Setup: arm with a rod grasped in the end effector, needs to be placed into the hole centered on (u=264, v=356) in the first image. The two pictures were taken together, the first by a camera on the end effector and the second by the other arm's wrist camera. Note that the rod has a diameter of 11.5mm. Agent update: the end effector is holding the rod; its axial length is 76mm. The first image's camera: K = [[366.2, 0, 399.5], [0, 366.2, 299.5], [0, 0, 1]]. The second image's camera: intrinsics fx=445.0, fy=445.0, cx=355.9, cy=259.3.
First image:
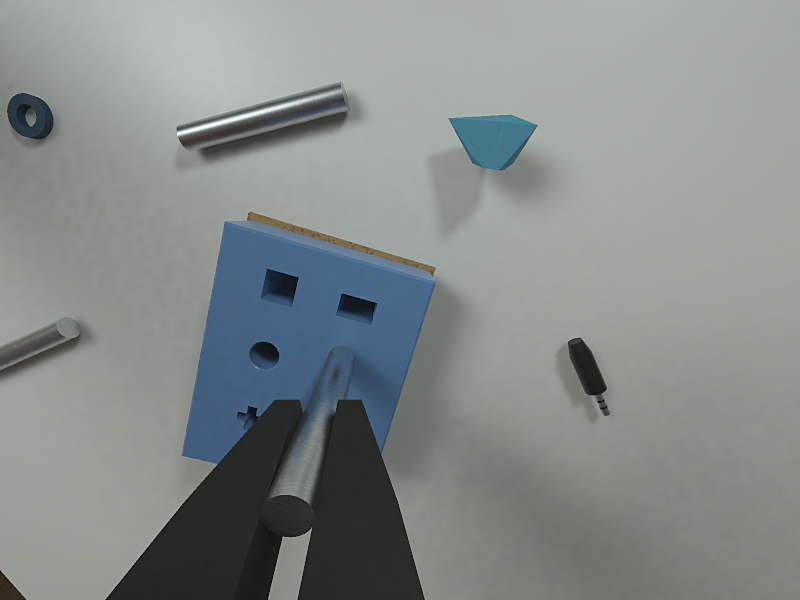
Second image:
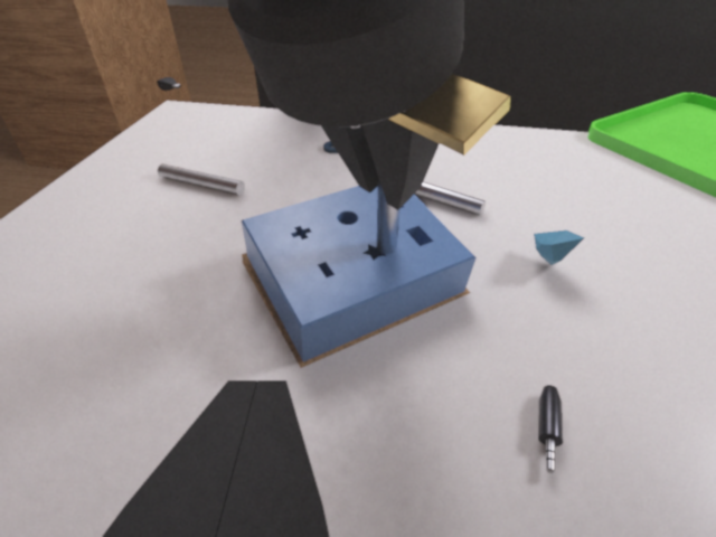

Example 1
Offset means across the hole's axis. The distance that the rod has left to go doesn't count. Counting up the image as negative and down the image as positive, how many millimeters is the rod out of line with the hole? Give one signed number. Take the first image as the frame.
+1.0 mm
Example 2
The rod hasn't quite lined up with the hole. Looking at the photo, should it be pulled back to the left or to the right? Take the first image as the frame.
It should be pulled back to the left.
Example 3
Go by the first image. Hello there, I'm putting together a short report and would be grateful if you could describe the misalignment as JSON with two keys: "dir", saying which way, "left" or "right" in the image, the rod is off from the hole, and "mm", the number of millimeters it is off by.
{"dir": "right", "mm": 31.9}
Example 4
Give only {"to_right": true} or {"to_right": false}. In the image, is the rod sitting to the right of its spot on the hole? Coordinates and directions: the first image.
{"to_right": true}
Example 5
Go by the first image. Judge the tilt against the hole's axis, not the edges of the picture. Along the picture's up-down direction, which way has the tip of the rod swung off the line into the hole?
Upward
